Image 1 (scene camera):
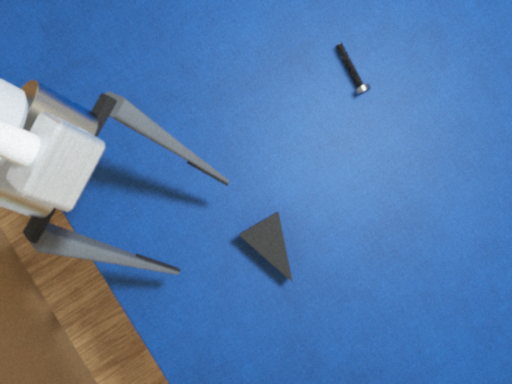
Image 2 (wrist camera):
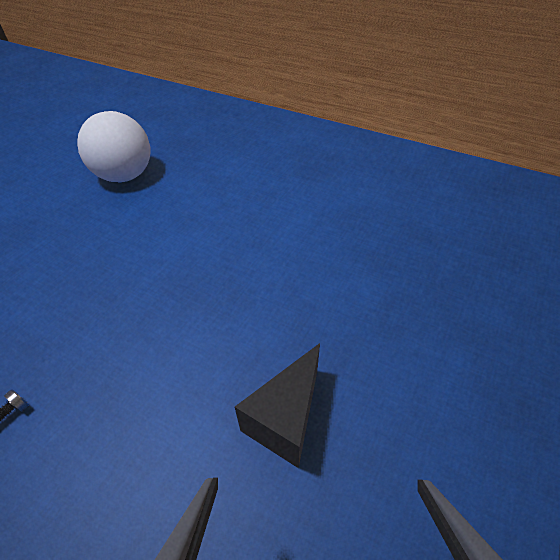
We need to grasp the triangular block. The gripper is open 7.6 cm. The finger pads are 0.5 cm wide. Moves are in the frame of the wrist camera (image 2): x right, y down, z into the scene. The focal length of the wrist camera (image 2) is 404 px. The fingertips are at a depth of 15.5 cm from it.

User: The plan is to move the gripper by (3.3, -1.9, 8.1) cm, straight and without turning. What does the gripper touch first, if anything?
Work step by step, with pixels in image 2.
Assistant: Path of the gripper's tip: (317, 483) to (360, 381)
Height above the table: 7.6 cm to 2.7 cm
After 7.3 cm, a finger hits the triangular block at (284, 398).
Answer: The triangular block
